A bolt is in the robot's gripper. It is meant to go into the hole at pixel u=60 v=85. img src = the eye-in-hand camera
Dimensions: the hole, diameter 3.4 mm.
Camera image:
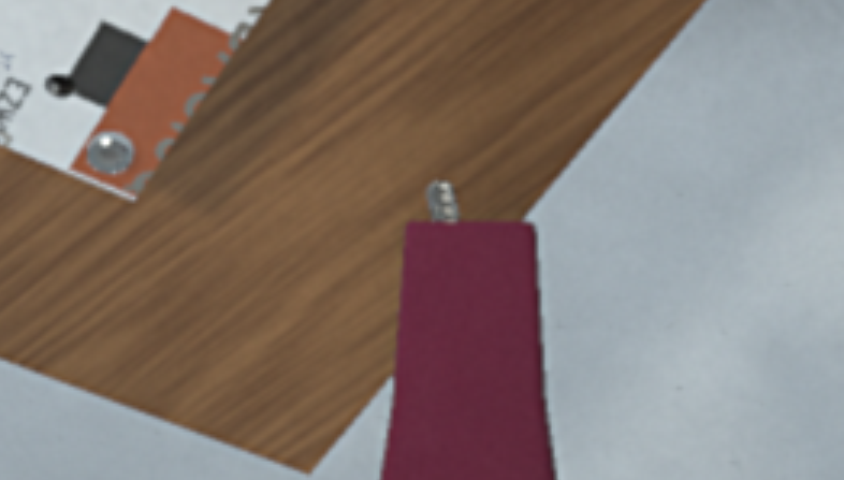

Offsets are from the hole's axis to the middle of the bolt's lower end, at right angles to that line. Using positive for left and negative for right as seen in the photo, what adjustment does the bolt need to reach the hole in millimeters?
+42.5 mm

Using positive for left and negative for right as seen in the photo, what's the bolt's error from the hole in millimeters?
-42.5 mm

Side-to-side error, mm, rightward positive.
42.5 mm

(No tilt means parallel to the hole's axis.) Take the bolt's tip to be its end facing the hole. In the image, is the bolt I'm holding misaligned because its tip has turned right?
No

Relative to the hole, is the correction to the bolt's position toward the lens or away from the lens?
Toward the lens

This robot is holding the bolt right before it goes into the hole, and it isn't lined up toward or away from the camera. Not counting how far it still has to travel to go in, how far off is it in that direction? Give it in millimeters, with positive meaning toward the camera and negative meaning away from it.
-1.5 mm
